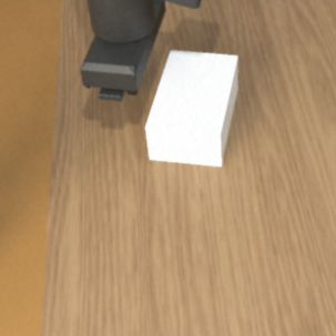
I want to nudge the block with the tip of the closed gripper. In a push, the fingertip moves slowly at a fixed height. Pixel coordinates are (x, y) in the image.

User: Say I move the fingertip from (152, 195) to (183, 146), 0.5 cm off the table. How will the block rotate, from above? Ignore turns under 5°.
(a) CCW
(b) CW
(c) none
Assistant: c
